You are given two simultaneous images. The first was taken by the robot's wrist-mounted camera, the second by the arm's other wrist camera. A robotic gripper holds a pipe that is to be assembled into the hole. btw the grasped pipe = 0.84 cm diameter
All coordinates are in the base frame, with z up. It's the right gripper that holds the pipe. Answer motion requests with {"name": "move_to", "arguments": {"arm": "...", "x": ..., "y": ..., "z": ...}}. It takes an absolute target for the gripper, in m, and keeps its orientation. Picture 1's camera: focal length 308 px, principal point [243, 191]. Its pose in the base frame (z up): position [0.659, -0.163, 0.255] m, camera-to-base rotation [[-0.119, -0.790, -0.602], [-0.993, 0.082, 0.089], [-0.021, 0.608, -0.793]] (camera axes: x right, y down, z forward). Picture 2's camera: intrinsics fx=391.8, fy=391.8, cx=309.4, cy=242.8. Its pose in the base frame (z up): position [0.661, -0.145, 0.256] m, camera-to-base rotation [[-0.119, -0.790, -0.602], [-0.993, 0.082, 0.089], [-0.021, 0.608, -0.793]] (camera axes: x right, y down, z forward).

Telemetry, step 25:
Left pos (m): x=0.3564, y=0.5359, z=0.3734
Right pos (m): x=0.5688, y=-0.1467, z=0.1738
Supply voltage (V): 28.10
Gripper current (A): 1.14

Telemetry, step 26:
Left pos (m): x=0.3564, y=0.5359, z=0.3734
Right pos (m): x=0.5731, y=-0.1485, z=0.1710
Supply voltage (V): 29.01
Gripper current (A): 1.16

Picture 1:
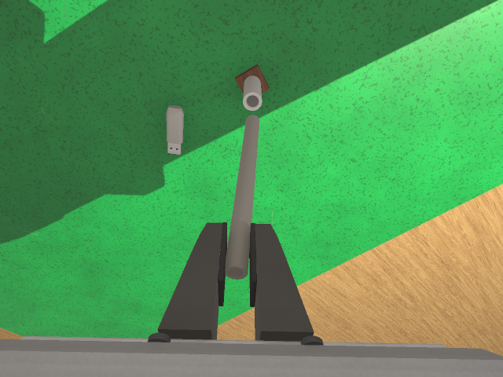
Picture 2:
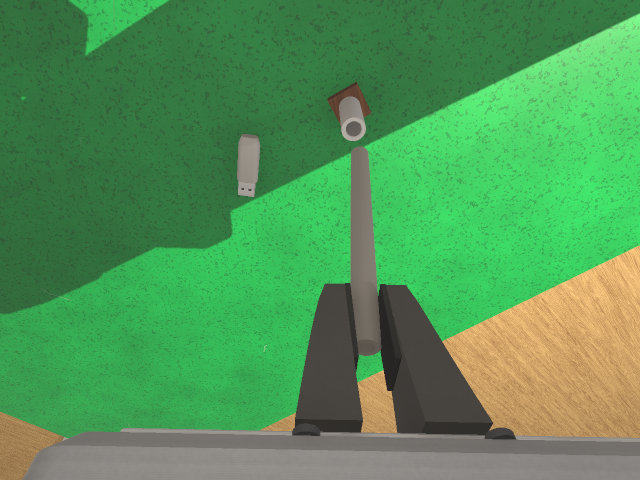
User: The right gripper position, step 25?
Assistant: x=0.5688, y=-0.1467, z=0.1738
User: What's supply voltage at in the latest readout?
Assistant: 29.01 V
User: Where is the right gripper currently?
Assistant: x=0.5731, y=-0.1485, z=0.1710
